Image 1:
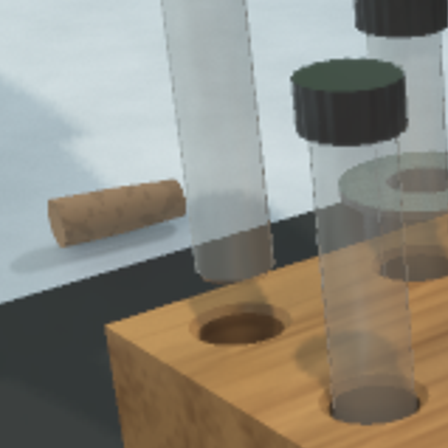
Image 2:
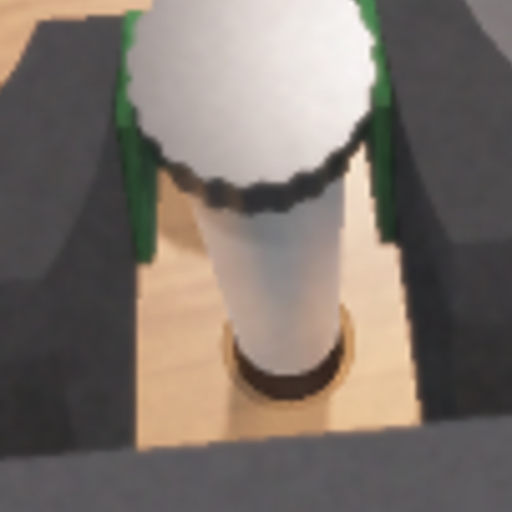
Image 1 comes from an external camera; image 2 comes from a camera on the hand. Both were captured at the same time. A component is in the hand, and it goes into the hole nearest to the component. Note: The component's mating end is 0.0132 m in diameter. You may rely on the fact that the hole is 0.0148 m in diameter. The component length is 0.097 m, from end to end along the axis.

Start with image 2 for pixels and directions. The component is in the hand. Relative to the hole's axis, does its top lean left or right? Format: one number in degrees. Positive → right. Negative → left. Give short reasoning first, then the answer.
Bottom at (286, 323)
50 mm back along its center line: (273, 230)
If it were straight, that would be at (273, 230)
The difference has a component of 0.0 px right
At about 10.61 px/mm, that's 0.0 / 10.61 = 0.0 mm
Its top leans asin(0.0 / 50) = 0° that way
Answer: 0
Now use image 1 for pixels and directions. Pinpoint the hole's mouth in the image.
(240, 323)
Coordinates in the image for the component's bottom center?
(235, 270)
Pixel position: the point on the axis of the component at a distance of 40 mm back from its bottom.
(208, 41)
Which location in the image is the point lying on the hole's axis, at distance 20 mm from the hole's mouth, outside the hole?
(227, 216)
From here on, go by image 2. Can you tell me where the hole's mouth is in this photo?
(288, 343)
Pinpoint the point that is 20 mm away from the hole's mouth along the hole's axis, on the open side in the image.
(284, 315)
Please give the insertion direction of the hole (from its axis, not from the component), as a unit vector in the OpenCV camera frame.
[-0.02, 0.31, 0.95]
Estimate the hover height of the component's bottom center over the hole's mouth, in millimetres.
10.3 mm
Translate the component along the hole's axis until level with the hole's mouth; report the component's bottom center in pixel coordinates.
(288, 337)
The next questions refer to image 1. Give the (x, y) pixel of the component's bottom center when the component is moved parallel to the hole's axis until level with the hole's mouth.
(242, 325)
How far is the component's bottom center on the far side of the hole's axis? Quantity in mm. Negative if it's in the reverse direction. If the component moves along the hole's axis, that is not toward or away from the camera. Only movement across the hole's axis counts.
-0.7
